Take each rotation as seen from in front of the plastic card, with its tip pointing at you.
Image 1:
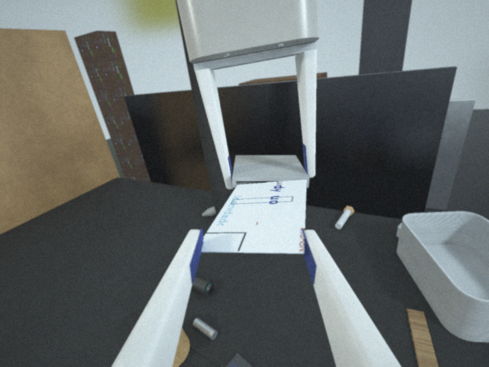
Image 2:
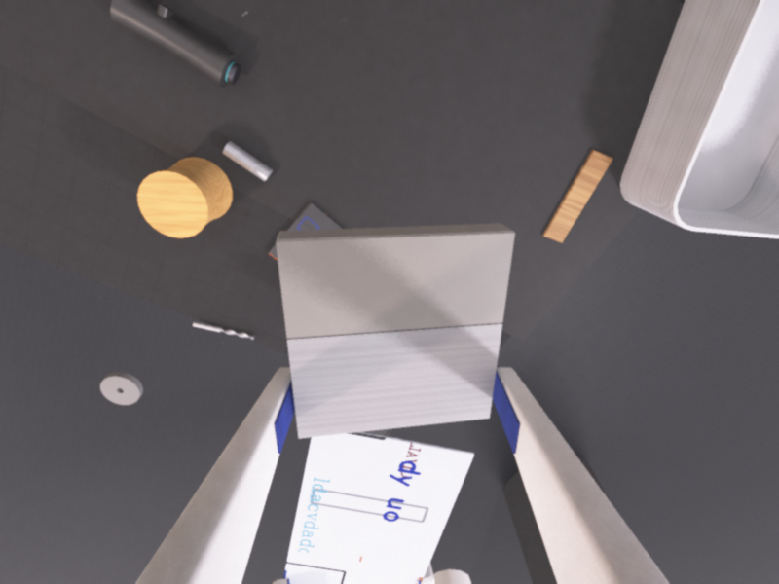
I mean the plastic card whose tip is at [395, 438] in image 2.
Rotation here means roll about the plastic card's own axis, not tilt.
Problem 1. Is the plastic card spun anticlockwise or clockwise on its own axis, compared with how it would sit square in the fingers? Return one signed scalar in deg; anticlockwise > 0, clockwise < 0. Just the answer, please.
-10
